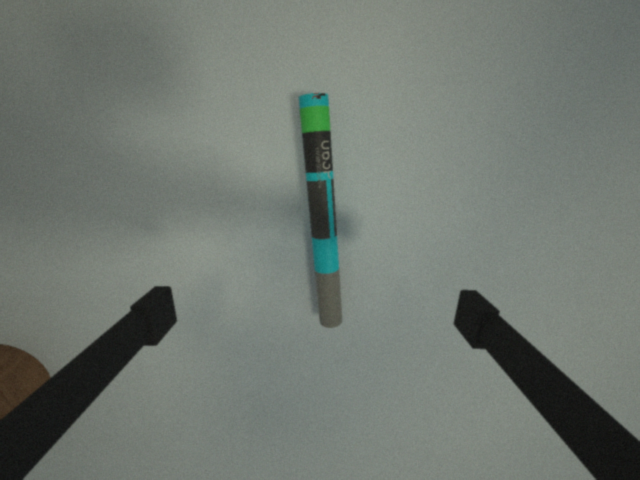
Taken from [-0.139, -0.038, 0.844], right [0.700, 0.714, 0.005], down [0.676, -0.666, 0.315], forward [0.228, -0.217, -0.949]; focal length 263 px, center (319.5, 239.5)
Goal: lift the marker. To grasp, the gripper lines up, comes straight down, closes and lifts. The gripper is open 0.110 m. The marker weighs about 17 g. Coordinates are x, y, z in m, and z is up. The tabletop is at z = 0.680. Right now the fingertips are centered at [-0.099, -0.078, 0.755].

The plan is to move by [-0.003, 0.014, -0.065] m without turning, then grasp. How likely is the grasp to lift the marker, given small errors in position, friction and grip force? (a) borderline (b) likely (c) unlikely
a

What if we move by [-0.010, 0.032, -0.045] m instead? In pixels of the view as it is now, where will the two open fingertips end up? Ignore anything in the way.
[241, 206] and [452, 210]
